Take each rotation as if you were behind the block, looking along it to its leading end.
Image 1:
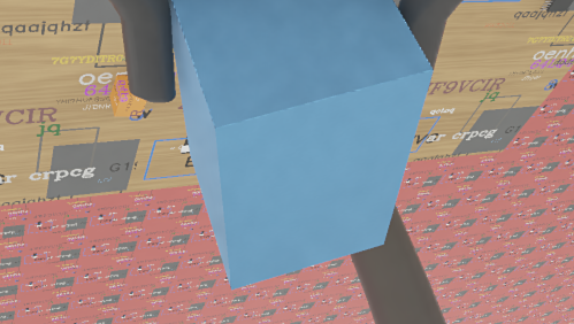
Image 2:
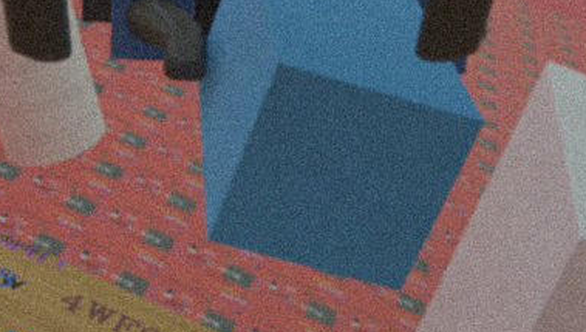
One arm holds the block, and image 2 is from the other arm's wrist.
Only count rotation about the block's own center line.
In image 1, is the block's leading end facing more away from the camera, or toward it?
away

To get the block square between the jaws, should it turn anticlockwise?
no

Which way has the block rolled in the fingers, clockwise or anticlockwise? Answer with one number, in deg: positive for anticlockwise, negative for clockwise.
16
